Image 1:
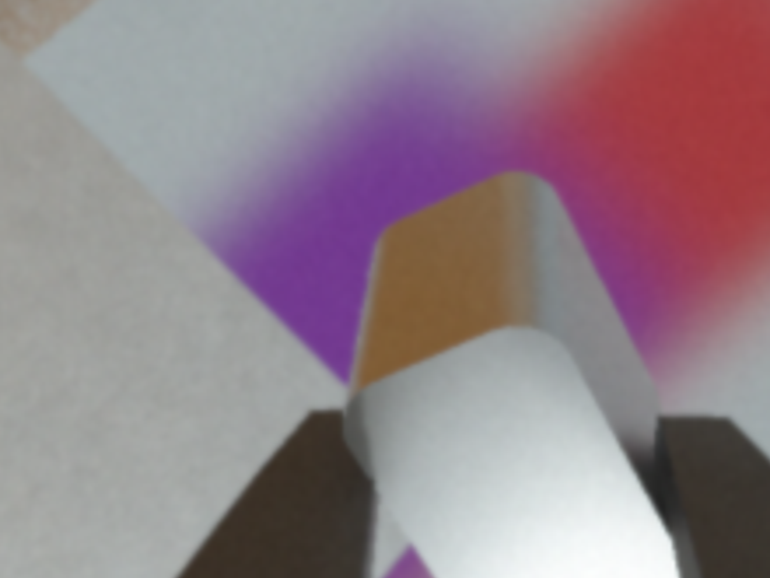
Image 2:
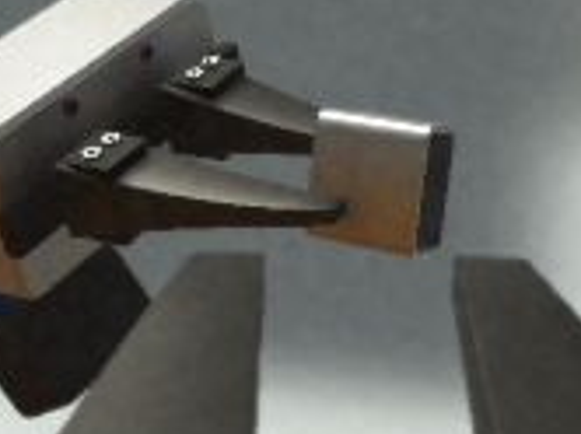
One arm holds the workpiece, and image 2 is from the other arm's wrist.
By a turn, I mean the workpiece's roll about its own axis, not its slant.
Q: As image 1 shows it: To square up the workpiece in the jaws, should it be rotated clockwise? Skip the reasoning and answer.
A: yes
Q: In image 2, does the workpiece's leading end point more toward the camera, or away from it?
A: toward
